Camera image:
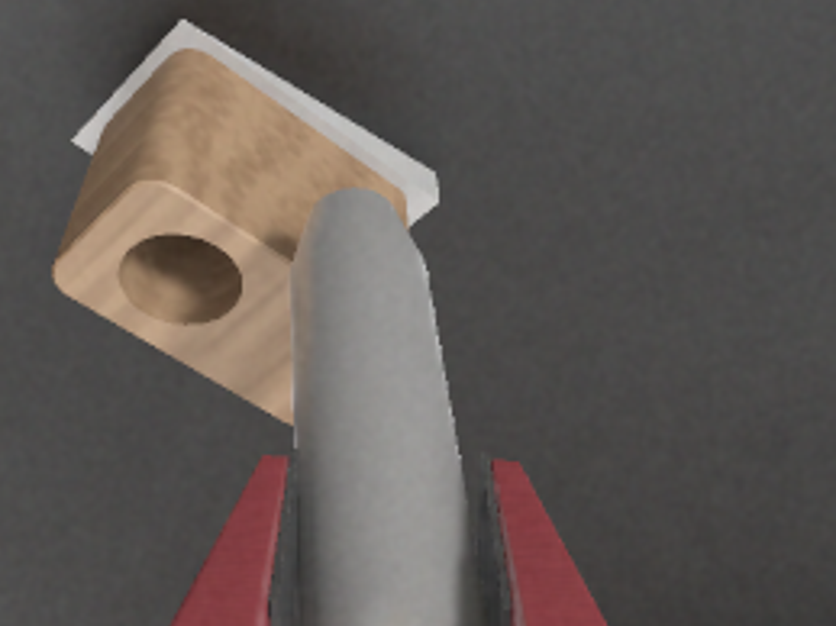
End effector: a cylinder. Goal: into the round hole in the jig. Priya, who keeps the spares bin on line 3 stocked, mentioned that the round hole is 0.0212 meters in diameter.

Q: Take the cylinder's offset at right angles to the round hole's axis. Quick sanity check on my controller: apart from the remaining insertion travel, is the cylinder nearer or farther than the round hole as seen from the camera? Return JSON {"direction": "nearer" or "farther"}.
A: {"direction": "nearer"}
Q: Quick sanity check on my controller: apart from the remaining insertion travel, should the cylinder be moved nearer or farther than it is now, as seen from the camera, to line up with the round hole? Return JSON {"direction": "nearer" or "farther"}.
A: {"direction": "farther"}
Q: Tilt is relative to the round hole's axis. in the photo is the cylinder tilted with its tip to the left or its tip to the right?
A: left
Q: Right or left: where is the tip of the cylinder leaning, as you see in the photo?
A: left
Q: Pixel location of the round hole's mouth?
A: [180, 281]
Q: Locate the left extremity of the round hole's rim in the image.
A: [118, 272]
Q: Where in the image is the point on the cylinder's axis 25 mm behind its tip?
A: [364, 346]
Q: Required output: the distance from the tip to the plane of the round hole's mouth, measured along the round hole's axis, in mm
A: 4.4 mm
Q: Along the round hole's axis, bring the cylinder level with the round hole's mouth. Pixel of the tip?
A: [352, 203]
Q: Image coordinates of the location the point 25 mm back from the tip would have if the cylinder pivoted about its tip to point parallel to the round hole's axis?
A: [346, 343]
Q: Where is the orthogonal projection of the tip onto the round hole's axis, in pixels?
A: [176, 299]
